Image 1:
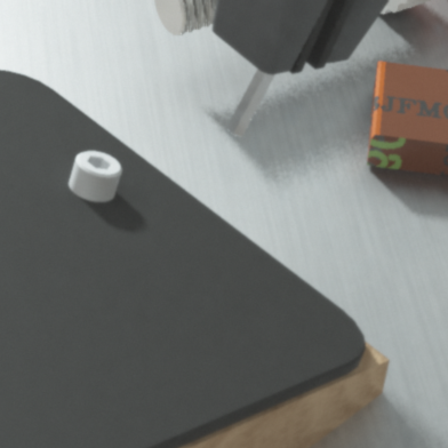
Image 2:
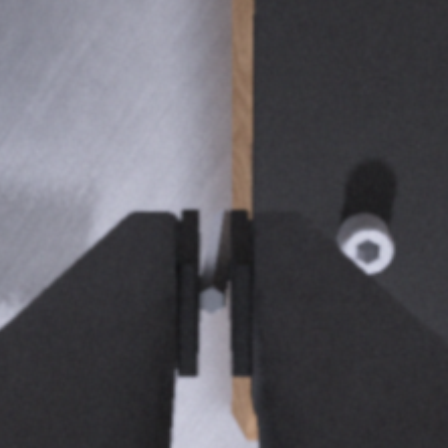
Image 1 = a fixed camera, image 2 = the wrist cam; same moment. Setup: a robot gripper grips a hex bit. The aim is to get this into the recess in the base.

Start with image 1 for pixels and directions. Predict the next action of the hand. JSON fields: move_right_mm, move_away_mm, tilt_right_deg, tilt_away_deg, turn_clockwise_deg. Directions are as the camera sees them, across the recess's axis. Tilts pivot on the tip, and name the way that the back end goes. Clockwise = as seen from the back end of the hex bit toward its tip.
{"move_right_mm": -19.9, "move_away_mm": -12.2, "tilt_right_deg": -8, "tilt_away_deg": 2, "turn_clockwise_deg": 0}
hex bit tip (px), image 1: (234, 131)
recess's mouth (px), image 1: (99, 162)
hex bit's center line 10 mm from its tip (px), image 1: (260, 83)
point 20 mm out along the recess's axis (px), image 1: (131, 56)
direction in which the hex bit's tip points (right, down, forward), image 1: [-0.40, 0.74, 0.54]
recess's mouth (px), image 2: (368, 251)
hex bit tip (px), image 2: (224, 220)
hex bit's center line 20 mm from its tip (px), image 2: (216, 269)
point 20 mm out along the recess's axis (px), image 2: (390, 319)
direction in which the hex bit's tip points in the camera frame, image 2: [0.06, -0.21, 0.98]
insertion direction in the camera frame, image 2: [0.00, -0.33, 0.94]
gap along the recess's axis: 7.2 mm
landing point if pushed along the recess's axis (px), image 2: (223, 199)
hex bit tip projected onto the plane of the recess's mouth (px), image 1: (222, 166)

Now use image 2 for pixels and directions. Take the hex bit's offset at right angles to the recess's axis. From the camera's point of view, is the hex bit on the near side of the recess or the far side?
The near side.

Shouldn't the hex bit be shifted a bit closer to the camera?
No
